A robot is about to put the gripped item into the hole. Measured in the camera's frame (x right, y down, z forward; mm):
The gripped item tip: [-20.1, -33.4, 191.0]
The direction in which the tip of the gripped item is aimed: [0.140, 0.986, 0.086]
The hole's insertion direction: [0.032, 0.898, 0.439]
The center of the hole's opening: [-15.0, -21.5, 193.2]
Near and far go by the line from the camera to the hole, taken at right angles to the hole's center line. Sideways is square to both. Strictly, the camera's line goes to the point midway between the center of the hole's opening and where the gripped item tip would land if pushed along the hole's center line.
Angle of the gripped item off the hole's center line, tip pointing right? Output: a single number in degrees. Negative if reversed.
4
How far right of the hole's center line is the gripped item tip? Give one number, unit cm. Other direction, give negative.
-0.44
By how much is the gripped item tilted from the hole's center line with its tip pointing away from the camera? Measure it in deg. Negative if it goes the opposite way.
-22
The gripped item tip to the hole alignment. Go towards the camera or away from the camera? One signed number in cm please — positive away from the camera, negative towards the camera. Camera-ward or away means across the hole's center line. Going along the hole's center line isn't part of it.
-0.38
